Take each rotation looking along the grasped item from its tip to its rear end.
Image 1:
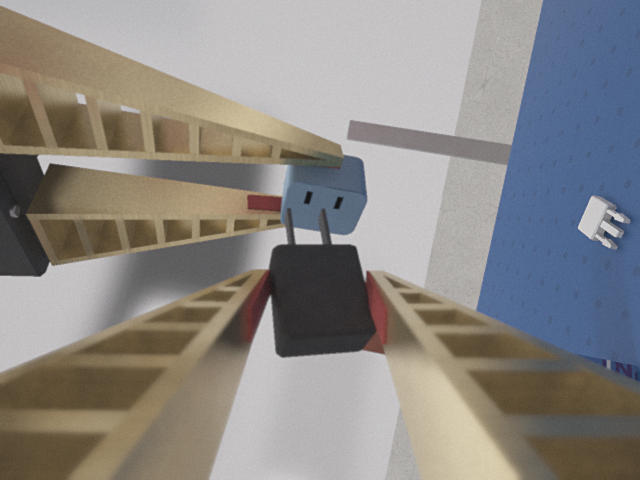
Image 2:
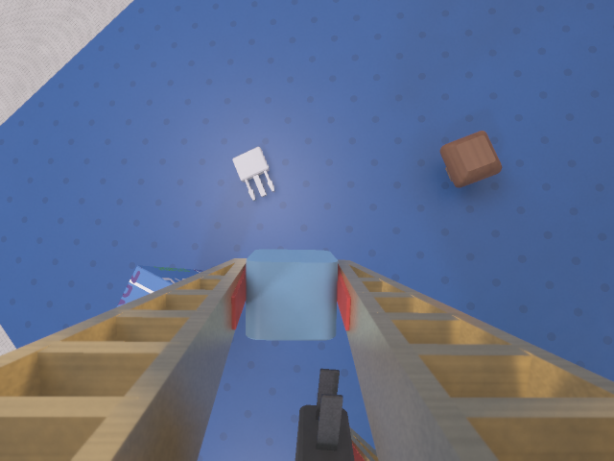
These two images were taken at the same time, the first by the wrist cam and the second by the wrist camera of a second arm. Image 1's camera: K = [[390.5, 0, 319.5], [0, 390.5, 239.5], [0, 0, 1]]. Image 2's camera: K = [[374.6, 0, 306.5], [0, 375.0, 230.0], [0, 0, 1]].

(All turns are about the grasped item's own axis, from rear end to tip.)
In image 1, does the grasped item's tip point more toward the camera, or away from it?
Away

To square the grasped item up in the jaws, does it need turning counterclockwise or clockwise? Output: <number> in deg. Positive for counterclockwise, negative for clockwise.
-11

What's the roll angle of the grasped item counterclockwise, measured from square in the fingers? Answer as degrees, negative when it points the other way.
11
